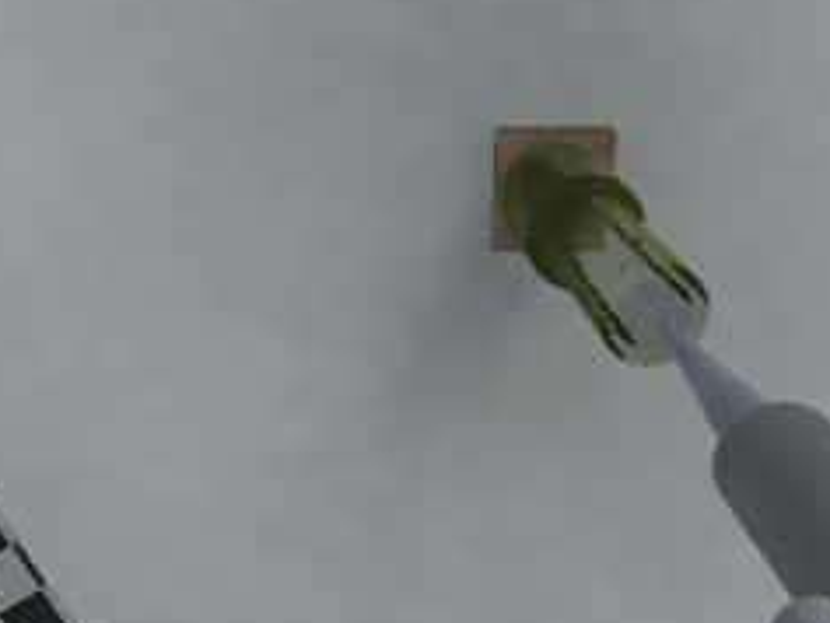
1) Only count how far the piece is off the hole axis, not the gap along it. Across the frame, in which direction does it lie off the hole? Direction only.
left

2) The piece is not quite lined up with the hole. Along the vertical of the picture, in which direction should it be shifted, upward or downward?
Downward

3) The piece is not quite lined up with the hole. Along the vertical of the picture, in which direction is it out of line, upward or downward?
Upward

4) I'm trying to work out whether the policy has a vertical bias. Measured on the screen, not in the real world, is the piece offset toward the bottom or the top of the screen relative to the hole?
Top
